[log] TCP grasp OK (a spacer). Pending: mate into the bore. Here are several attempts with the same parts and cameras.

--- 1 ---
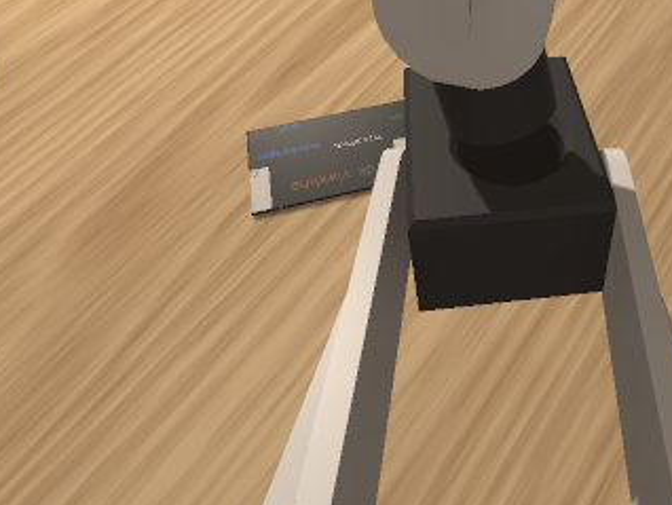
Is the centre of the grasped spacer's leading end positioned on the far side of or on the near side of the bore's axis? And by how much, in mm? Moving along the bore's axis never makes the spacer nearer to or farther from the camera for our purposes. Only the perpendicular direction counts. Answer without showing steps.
Near side, 0.8 mm

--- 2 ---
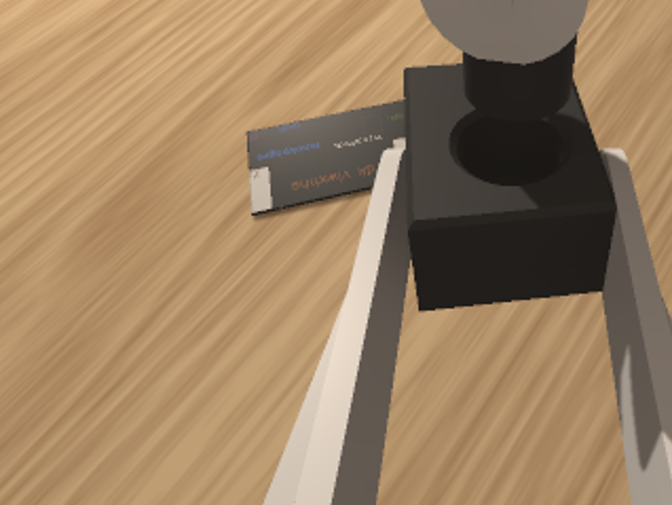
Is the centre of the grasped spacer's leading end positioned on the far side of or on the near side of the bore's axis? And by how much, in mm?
Far side, 6.2 mm

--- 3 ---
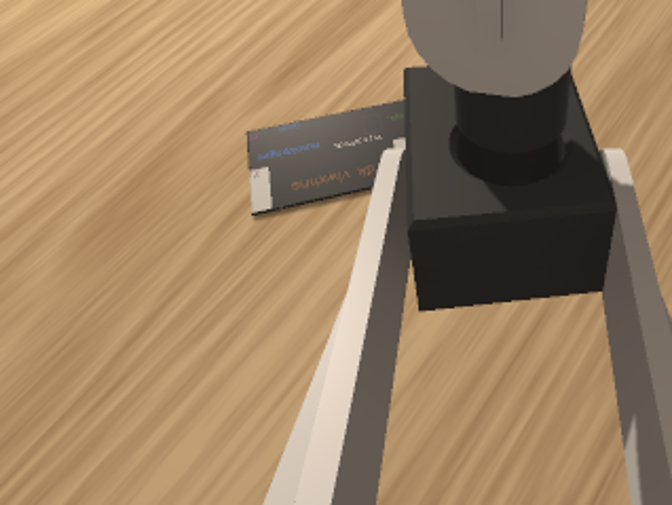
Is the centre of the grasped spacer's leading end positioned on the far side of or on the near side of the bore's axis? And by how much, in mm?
0.0 mm

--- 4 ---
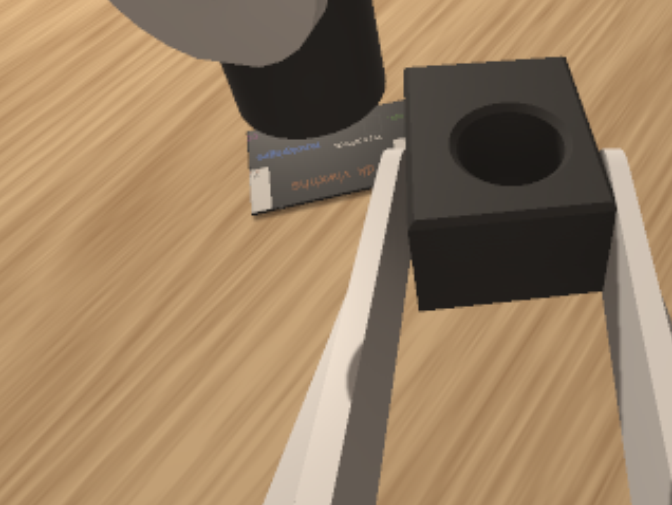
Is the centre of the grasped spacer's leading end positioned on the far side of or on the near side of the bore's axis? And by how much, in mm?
Near side, 12.8 mm

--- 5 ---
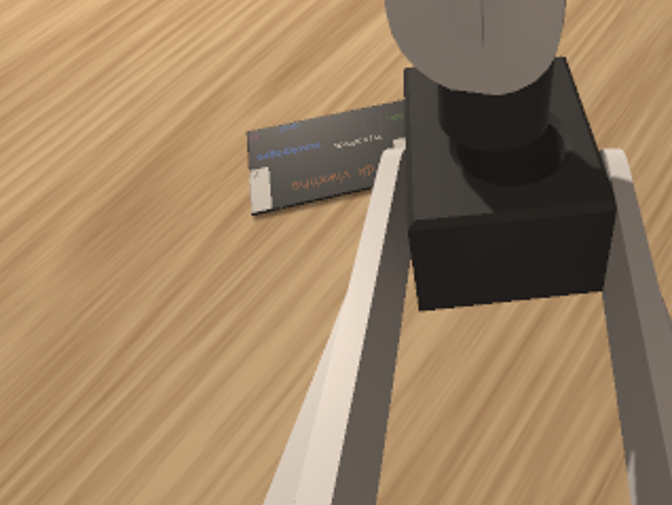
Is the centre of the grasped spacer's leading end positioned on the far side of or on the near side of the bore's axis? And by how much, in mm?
Far side, 0.6 mm

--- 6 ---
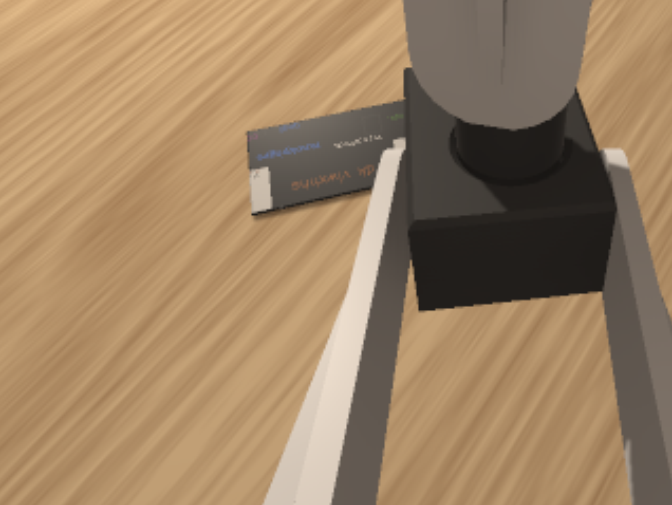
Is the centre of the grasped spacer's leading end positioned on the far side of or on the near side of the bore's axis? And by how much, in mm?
0.0 mm

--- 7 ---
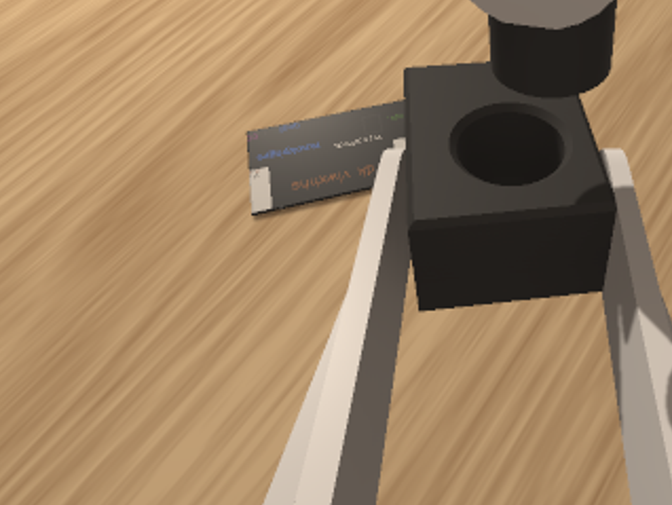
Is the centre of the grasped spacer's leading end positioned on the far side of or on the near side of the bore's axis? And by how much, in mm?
Near side, 0.3 mm

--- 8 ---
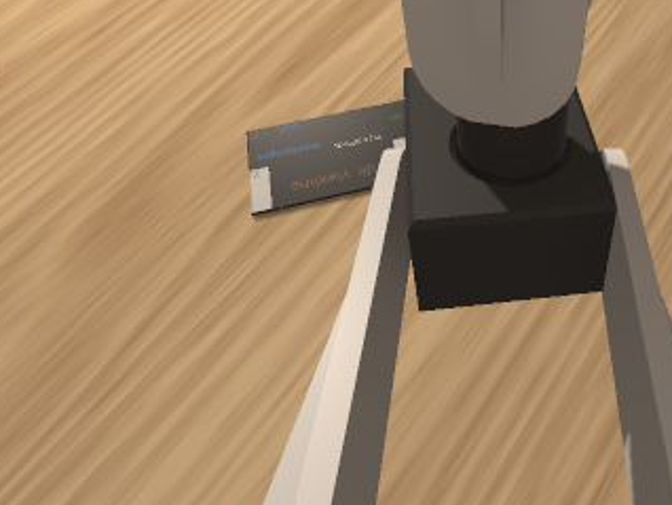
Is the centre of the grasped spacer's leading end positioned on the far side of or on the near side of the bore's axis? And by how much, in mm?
Far side, 0.1 mm
